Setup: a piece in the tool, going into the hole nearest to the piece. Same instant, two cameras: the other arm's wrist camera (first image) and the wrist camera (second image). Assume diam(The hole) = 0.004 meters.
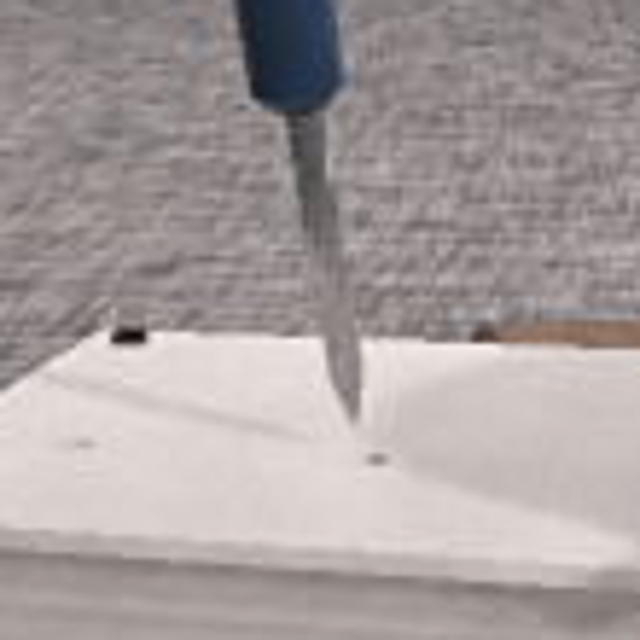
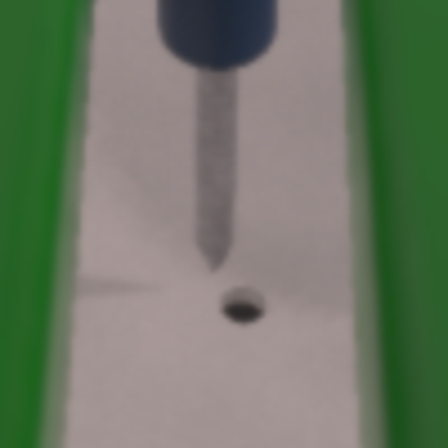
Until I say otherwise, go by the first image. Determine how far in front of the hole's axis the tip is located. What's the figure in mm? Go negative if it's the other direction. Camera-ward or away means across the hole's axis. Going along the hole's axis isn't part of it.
-3
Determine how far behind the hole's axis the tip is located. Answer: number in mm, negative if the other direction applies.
3
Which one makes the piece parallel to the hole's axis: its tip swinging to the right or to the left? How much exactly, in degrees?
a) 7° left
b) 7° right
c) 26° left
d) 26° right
a
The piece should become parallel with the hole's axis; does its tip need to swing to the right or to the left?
Left
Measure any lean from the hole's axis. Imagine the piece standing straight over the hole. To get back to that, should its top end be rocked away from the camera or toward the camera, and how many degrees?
Away from the camera, 5 degrees.
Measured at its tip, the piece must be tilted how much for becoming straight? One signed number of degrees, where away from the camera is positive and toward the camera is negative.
-5°
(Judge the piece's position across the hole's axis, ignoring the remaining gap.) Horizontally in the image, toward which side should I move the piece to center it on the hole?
The right.
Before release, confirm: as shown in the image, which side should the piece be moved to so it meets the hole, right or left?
Right
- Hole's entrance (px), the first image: (367, 460)
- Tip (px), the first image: (355, 424)
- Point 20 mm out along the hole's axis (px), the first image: (361, 245)
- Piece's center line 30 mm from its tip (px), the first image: (302, 109)
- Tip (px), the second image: (214, 271)
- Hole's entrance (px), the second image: (243, 304)
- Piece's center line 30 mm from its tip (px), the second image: (217, 41)
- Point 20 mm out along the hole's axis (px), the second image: (254, 131)
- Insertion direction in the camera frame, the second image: [-0.03, 0.84, 0.54]
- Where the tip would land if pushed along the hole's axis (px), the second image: (213, 294)
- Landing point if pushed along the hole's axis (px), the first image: (355, 453)
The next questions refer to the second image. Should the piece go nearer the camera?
Yes
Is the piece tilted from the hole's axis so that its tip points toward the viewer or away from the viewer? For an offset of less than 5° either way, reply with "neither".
Away
